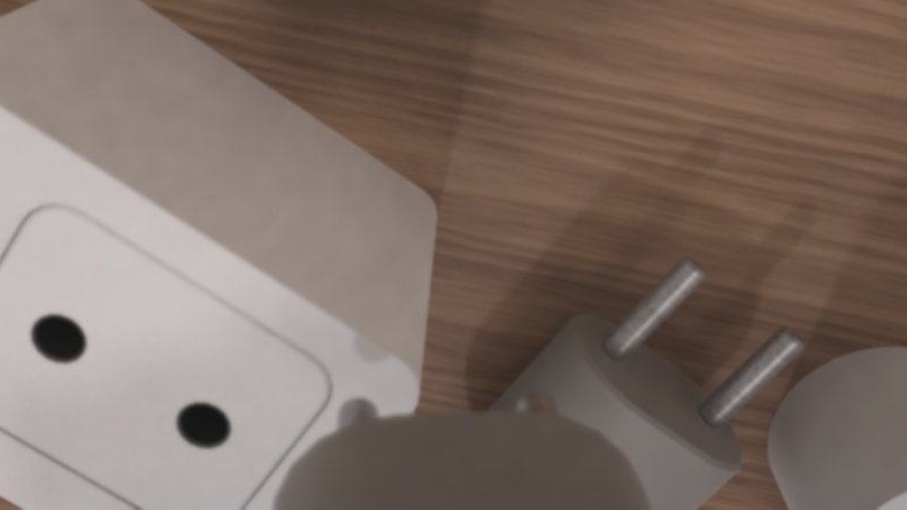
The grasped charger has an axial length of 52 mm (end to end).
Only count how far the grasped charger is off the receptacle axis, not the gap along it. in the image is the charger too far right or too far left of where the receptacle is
too far right
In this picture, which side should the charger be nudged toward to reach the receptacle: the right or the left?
It should be nudged toward the left.
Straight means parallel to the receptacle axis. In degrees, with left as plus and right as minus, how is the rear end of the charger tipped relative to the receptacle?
-4°
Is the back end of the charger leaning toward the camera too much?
Yes
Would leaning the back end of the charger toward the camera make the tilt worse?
Yes
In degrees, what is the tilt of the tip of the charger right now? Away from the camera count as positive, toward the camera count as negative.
+4°
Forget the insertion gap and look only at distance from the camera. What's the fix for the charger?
Move it away from the camera.
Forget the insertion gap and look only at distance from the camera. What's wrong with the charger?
Too close to the camera.
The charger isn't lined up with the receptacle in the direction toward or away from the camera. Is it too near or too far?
Too near
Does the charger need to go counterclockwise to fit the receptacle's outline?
No
